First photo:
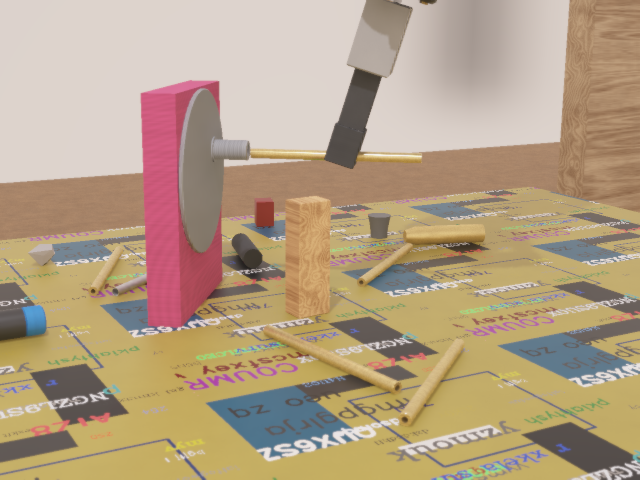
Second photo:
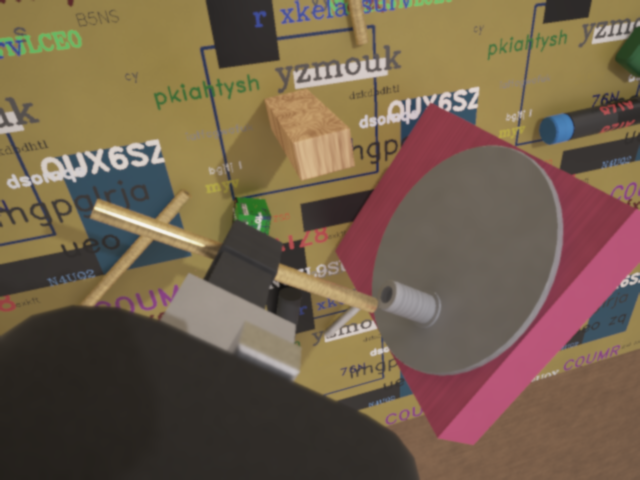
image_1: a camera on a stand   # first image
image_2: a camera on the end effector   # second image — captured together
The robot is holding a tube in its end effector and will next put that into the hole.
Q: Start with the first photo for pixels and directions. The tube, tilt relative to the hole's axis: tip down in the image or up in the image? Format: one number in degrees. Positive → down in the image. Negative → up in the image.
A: 0
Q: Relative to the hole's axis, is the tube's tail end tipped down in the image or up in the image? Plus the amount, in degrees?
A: 0 degrees
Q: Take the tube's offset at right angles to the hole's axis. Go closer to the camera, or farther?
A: Closer.
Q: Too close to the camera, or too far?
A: Too far.
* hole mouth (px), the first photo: (248,150)
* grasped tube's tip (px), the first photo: (251,153)
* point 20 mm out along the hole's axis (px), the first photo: (276,151)
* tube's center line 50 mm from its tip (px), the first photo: (319,155)
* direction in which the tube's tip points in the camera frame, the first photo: [-0.99, -0.04, 0.13]
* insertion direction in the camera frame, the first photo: [-0.99, -0.04, 0.13]
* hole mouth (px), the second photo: (386,294)
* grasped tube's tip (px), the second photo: (372,305)
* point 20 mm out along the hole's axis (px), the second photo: (351,281)
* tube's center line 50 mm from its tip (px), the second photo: (279,272)
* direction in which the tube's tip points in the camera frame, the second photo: [0.82, 0.34, 0.46]
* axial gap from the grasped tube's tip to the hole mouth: 0.0002 m
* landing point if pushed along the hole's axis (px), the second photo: (373,305)
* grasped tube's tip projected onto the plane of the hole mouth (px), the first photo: (251,153)
